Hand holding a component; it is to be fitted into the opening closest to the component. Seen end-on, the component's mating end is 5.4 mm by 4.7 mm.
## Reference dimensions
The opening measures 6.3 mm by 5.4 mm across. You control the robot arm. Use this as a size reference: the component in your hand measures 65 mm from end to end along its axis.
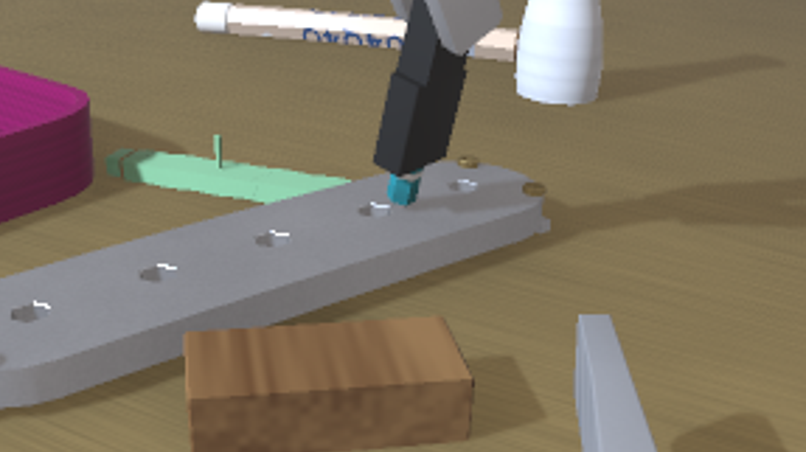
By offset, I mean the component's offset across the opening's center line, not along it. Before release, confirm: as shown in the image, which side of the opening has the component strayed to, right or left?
Right

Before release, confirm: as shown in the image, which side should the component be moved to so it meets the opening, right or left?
Left

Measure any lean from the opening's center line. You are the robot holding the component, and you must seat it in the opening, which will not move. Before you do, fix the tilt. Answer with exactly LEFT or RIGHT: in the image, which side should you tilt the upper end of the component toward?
LEFT

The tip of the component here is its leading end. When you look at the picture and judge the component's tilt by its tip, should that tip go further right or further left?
The tip should go further right.

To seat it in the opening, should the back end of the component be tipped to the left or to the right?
left

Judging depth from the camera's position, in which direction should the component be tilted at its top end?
Away from the camera's position

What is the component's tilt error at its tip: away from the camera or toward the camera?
The tip is off by 9° away from the camera.

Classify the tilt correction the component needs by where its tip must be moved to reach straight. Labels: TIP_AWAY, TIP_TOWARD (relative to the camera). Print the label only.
TIP_TOWARD
